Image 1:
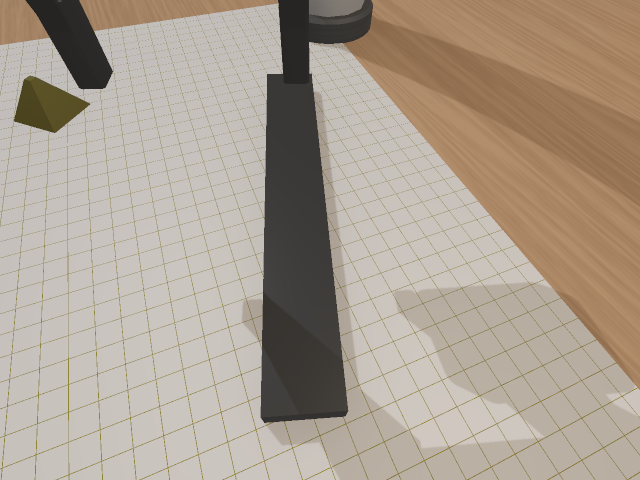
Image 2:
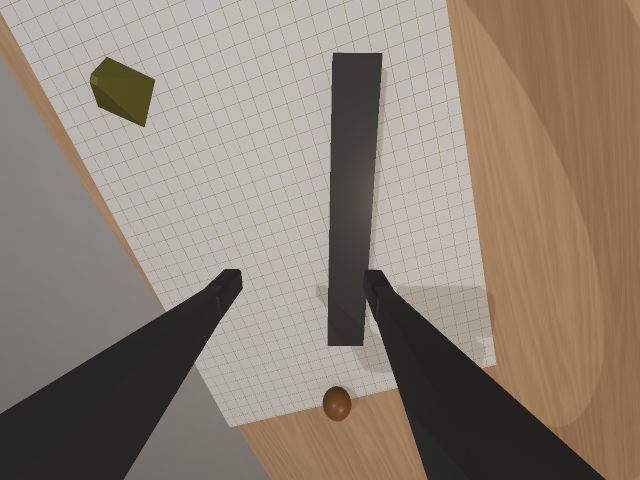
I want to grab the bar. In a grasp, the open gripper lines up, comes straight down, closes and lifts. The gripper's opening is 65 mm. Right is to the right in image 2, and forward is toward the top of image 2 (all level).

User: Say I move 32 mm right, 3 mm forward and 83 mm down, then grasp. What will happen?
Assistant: It's held firmly, and lifts cleanly.

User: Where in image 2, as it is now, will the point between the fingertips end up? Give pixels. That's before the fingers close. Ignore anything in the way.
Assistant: (346, 235)

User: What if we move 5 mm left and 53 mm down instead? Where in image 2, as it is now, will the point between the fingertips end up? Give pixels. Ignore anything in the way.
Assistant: (301, 249)

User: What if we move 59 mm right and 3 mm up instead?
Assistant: (414, 282)

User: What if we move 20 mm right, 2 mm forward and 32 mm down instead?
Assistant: (336, 256)

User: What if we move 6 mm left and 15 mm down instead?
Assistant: (295, 268)

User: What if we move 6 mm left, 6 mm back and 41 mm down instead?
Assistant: (299, 263)

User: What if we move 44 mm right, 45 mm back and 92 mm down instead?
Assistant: (356, 281)
